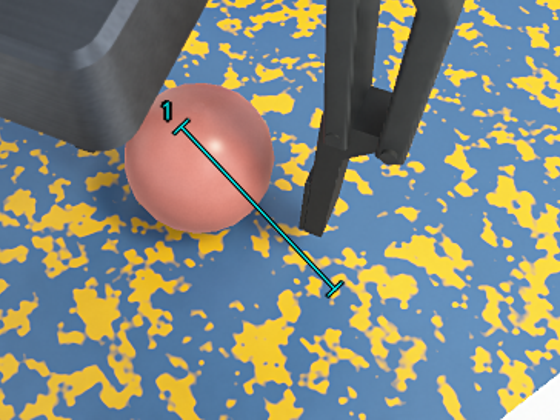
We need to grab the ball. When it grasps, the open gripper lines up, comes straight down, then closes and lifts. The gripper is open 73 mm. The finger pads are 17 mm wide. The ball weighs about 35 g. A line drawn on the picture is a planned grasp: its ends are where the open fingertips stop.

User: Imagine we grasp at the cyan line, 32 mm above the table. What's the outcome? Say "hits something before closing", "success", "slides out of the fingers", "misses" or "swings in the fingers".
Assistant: hits something before closing
